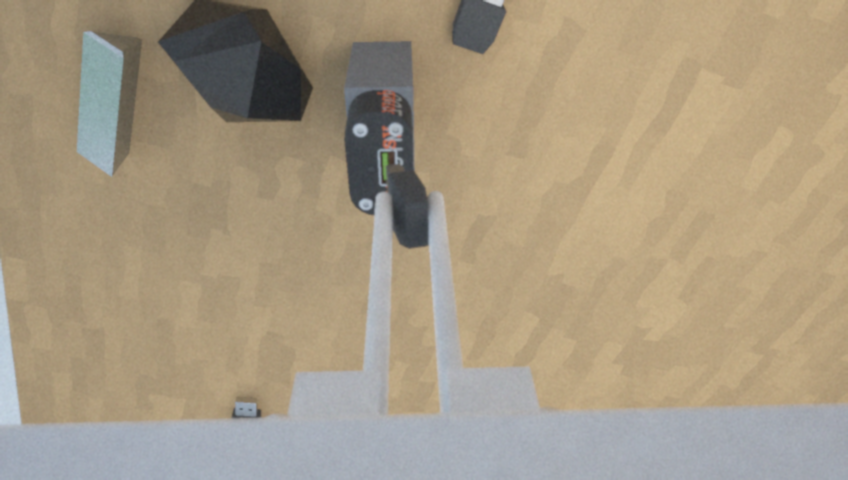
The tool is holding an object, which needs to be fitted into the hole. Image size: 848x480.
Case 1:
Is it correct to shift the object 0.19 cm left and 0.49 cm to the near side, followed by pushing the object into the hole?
Not yet. That move goes the wrong way. Tilt the object's rear end 11.7° left and 10.3° to the far side, pivoting on its tip. Move the object 0.19 cm left and 0.49 cm to the far side. Then slide it straight in.
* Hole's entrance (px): (388, 167)
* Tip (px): (393, 183)
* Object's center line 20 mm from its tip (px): (408, 209)
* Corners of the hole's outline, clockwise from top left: (379, 150), (395, 150), (396, 184), (381, 184)
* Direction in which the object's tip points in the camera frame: [-0.24, -0.44, 0.87]
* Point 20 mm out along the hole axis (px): (386, 201)
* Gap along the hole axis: 1.74 cm
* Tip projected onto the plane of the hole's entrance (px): (394, 154)
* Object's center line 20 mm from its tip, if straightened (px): (393, 221)
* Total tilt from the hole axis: 15.5°
